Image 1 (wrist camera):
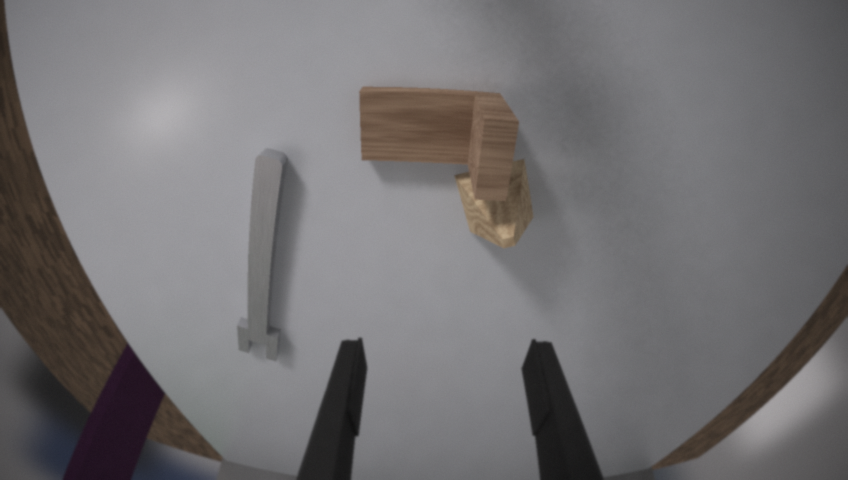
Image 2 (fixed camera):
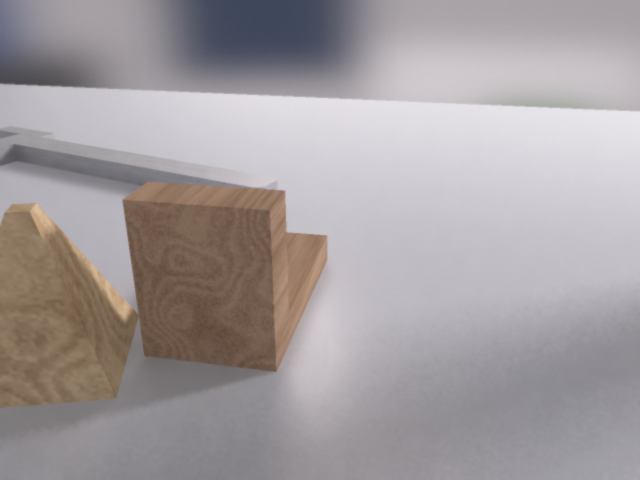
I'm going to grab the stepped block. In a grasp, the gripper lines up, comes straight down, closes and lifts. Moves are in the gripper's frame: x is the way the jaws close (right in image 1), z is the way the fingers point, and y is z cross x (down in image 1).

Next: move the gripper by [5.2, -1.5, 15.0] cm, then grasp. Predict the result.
A finger hits the stepped block on the way in.

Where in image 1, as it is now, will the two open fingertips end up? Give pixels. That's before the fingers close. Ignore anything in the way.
[482, 131] and [559, 136]

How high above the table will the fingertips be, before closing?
1.1 cm
